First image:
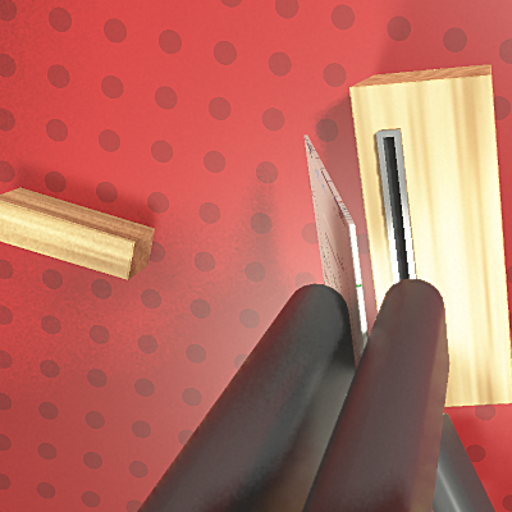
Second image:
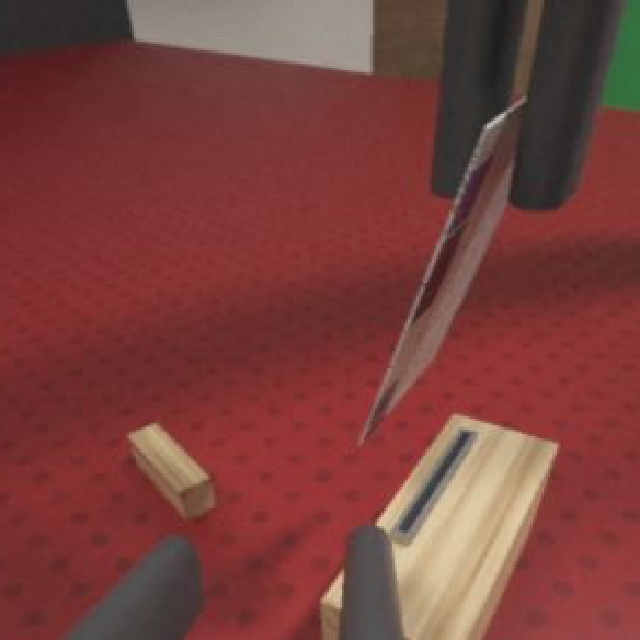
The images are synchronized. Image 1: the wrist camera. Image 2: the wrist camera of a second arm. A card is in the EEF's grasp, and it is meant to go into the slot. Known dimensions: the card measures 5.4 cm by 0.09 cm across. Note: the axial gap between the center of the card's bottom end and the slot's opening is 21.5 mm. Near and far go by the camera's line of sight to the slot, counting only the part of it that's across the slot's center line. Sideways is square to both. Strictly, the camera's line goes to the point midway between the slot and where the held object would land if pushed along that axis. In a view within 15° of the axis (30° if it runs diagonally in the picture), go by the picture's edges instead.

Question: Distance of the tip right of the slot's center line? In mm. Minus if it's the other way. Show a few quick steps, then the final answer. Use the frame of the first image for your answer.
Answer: Tip at [319, 235], slot at [399, 232]
Gap along the axis ≈ 21.5 mm
Pushed straight in, it lands at [334, 216]
Its miss has a component of 64.1 px left
Scale that way ≈ 3.43 px/mm
Offset = 64.1 / 3.43 = 18.7 mm
Final answer: -18.7

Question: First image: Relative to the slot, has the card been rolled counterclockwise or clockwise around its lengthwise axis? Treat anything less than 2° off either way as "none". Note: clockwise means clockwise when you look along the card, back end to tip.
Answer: none

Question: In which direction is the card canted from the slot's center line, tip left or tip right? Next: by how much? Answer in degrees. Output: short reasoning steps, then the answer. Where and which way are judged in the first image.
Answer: Tip at [319, 235]
50 mm back along its center line: [343, 302]
If it were straight, that would be at [269, 299]
The difference has a component of 64.9 px right
At about 4.84 px/mm, that's 64.9 / 4.84 = 13.4 mm
Its back end leans asin(13.4 / 50) = 16° that way, so its tip points left
Final answer: Left, 16°
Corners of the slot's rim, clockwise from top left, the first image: [382, 137], [394, 136], [414, 321], [404, 322]
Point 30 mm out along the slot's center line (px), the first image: [386, 263]
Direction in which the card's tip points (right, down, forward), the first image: [-0.25, -0.33, 0.91]
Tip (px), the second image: [399, 397]
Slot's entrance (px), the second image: [437, 477]
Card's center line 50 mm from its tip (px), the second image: [462, 255]
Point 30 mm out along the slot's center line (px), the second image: [449, 400]
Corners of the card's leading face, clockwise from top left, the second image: [431, 357], [433, 359], [362, 443], [360, 442]
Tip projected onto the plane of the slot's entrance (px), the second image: [395, 449]
